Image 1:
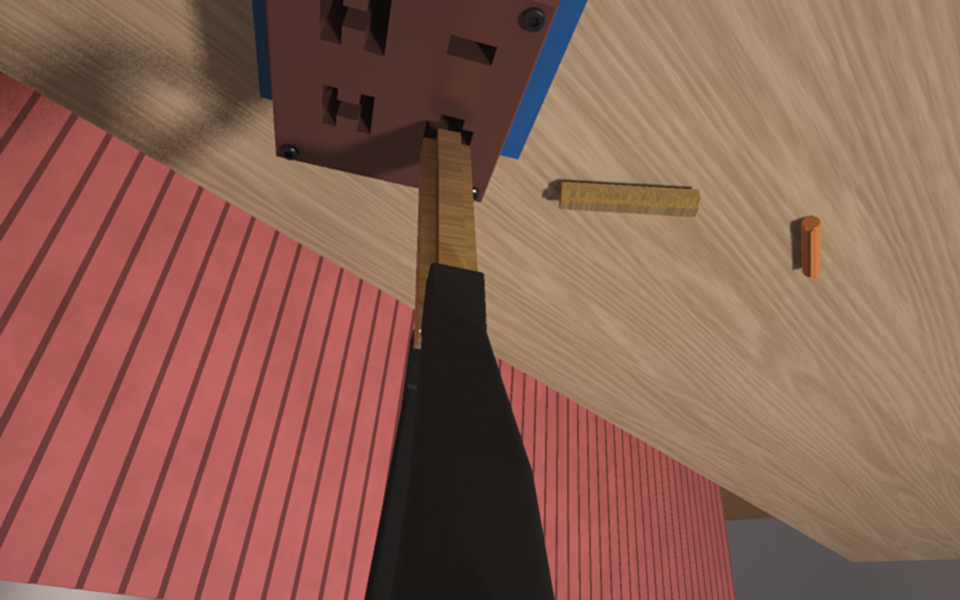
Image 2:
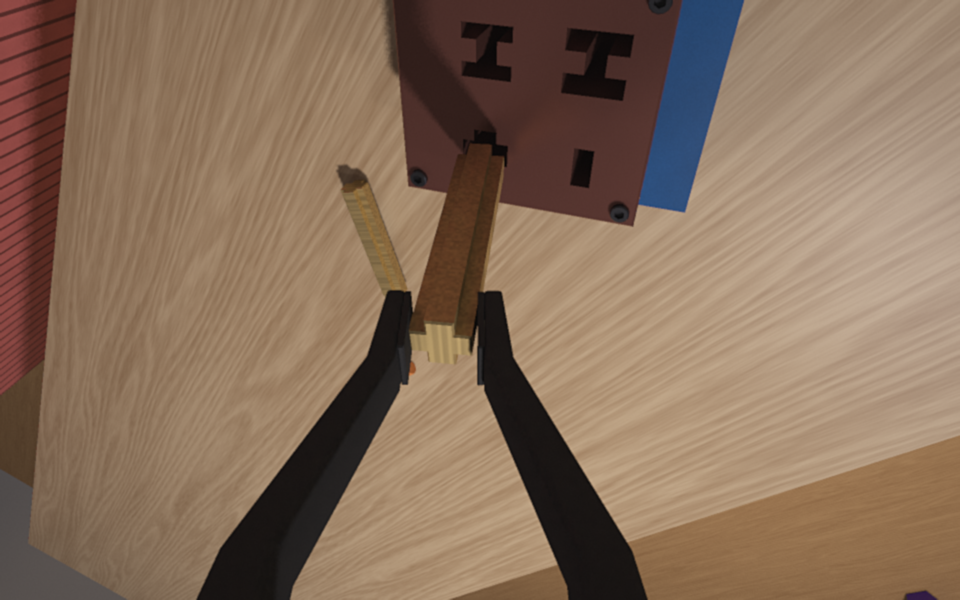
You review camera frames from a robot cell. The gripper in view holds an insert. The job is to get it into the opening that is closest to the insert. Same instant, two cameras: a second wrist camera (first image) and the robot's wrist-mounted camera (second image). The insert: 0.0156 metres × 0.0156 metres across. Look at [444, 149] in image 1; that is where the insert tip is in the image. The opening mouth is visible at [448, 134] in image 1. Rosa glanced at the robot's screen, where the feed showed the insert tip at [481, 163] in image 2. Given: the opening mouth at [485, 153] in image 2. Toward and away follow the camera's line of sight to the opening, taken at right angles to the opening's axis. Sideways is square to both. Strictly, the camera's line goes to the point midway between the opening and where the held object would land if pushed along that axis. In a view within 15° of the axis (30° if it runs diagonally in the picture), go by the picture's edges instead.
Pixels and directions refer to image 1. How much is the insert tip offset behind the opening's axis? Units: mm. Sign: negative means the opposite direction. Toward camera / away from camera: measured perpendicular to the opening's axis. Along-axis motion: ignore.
-1

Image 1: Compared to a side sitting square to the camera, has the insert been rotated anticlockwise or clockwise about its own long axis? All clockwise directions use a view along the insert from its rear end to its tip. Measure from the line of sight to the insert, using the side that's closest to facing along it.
Clockwise
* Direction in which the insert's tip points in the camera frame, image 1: [-0.05, -0.76, 0.65]

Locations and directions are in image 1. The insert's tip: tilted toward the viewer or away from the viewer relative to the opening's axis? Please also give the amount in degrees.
Away, 10°

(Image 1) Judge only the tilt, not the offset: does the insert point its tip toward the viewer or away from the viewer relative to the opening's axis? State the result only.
Away
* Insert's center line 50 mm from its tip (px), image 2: [459, 261]
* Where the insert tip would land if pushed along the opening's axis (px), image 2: [488, 152]
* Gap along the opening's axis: 9 mm
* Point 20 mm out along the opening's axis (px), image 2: [466, 180]
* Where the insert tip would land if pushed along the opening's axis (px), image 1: [447, 131]
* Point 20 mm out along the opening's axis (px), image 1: [442, 177]

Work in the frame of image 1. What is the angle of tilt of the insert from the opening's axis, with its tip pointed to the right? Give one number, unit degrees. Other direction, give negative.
-5

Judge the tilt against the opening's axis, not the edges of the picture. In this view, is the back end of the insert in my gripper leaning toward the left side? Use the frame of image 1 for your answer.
No
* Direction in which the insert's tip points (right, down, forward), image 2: [0.13, -0.71, 0.69]
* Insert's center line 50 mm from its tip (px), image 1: [446, 255]
